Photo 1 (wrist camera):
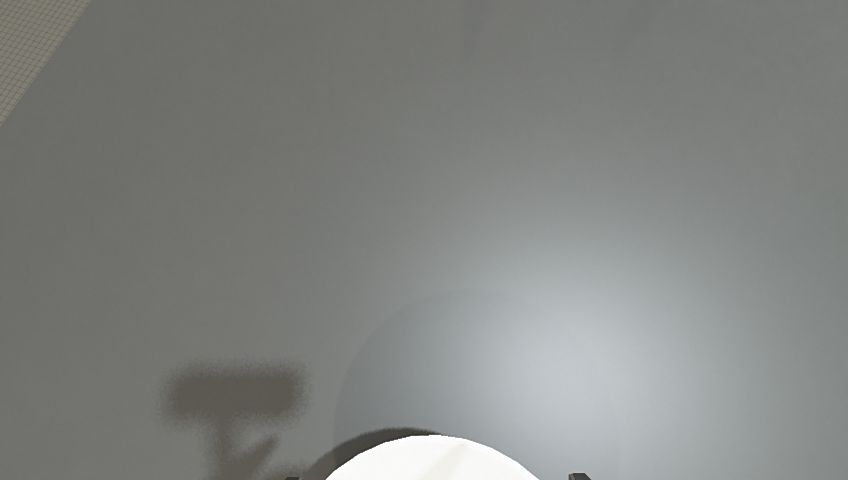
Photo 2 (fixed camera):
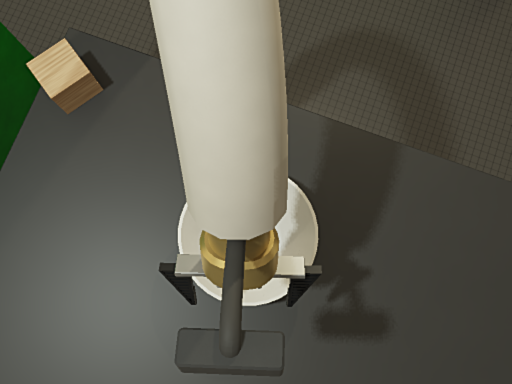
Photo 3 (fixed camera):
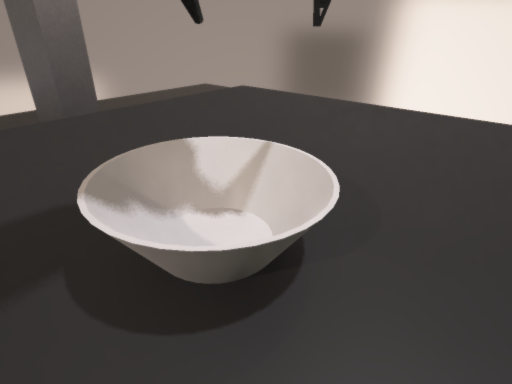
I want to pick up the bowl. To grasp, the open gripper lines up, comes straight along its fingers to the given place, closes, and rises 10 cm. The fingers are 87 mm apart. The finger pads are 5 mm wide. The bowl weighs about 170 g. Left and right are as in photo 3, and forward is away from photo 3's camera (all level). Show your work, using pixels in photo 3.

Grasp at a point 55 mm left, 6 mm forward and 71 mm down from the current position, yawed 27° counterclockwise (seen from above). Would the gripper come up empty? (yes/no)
Open fingertips: [139, 115] and [240, 113]
Their height above the table: 75 mm
Way in: clear.
Between the pads: nothing. They close 100 mm to the side of it.
Answer: yes
